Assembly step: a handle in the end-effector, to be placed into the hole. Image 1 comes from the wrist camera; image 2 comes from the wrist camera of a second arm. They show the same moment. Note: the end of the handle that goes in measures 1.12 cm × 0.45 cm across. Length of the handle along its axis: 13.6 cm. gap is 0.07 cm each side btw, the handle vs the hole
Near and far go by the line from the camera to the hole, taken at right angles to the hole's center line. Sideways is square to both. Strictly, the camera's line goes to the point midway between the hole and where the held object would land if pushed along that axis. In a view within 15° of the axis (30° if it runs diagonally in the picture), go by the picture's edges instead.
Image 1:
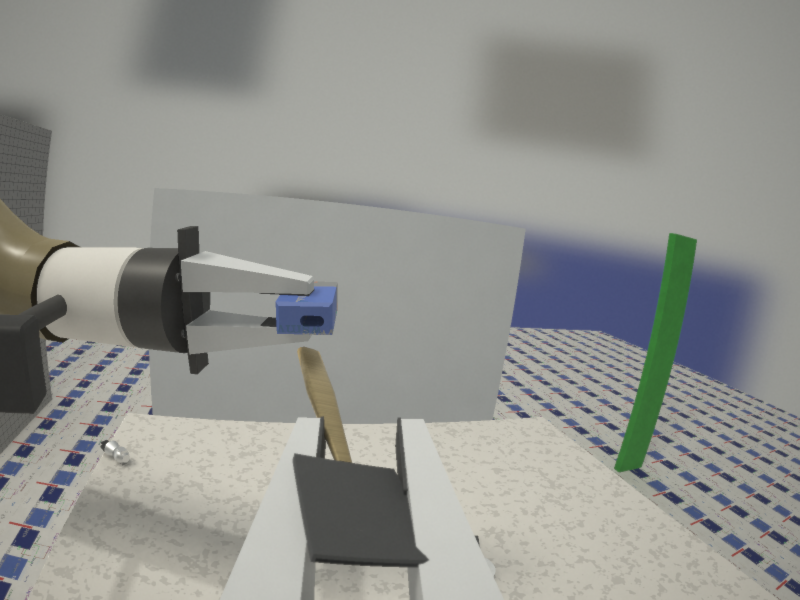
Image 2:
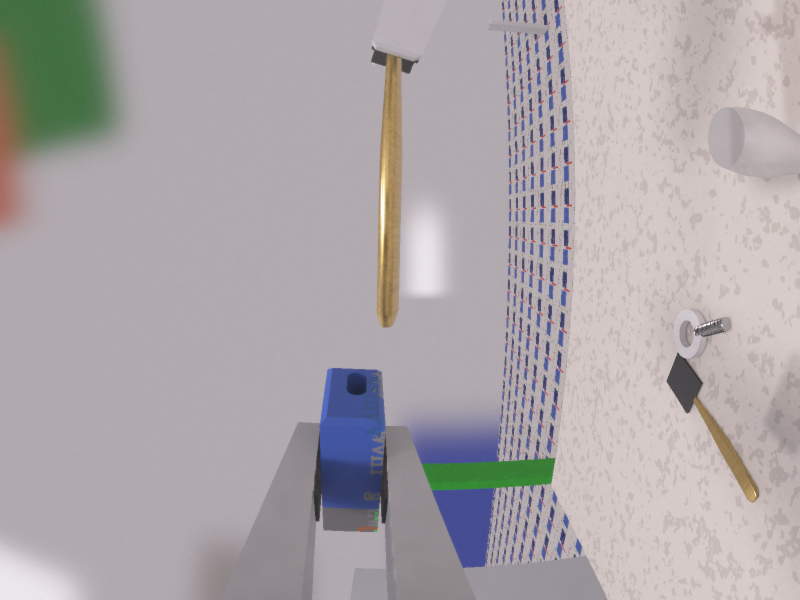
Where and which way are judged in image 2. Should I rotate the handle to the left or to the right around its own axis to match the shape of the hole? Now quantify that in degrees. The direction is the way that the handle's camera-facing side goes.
Right, 18°

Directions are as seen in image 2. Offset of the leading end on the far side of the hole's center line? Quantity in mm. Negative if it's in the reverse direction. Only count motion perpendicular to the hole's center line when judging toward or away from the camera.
0

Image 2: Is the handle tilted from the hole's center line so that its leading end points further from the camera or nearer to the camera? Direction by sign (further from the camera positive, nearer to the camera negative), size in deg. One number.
-13

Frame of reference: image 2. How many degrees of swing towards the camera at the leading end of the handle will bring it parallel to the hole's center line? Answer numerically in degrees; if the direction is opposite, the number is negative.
-13

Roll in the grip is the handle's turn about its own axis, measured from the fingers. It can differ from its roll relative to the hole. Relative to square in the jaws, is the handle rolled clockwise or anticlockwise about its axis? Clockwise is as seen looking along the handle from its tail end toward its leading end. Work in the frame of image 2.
Clockwise
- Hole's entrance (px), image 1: (312, 321)
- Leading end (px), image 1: (307, 350)
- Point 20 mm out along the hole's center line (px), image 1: (307, 334)
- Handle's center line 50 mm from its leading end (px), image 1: (321, 395)
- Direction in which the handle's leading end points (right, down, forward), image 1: [-0.29, -0.23, 0.93]
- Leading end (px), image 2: (387, 325)
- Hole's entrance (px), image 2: (356, 383)
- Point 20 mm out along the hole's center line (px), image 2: (359, 323)
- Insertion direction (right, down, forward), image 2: [-0.08, 0.93, 0.36]
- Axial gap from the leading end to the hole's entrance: 20 mm
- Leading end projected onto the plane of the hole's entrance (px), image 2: (383, 384)
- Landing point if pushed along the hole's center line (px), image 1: (312, 335)

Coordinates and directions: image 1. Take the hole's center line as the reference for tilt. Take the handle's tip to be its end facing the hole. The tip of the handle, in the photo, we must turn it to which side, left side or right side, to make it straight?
right

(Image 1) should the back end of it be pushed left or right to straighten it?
left

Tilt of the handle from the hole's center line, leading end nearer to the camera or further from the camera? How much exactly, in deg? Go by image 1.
Further, 6°

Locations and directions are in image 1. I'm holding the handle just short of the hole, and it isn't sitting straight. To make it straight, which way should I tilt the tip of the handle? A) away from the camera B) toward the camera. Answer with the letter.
B
